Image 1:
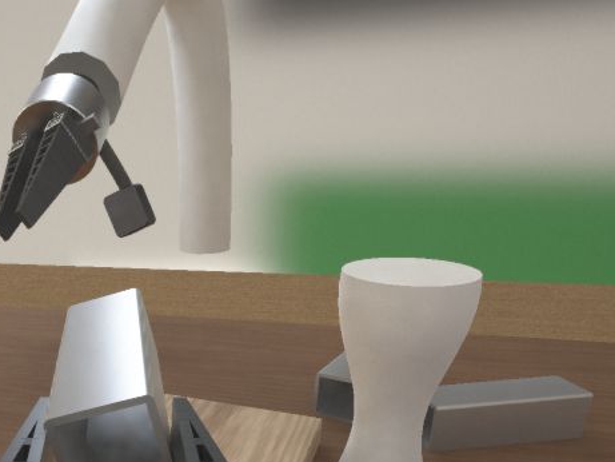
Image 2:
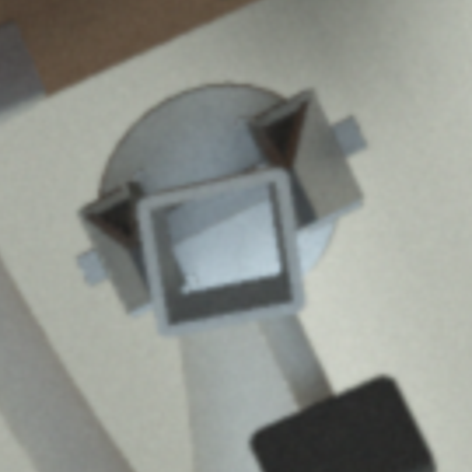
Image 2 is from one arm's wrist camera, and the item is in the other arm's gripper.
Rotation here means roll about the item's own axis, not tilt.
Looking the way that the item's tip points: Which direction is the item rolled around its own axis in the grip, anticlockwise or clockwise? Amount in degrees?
Anticlockwise, 16 degrees
